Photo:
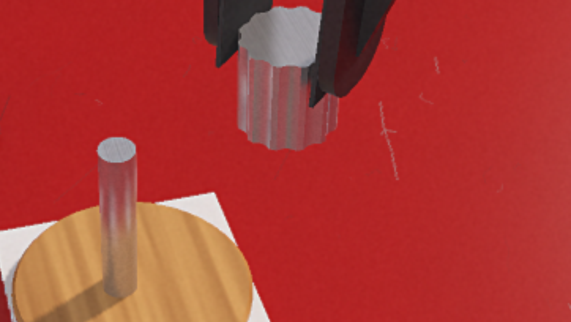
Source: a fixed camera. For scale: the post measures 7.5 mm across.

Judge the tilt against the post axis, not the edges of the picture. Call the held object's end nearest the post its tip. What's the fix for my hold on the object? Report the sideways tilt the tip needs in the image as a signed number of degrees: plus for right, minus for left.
-2°
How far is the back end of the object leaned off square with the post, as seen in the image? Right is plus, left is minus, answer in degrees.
-2°
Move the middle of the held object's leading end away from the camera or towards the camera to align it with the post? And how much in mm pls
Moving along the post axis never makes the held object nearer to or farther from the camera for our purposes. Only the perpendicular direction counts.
away, 0.1 mm
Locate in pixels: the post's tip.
(116, 149)
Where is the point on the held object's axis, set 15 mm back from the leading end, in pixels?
(289, 53)
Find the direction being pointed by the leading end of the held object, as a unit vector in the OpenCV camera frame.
[0.09, 0.72, 0.68]
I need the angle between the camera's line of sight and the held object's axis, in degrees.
51°
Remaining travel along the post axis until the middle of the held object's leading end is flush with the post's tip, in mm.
8.9 mm
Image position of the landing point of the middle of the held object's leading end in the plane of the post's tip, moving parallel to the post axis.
(283, 154)
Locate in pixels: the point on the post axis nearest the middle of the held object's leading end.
(115, 114)
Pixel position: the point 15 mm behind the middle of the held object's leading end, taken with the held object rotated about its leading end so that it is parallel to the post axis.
(292, 54)
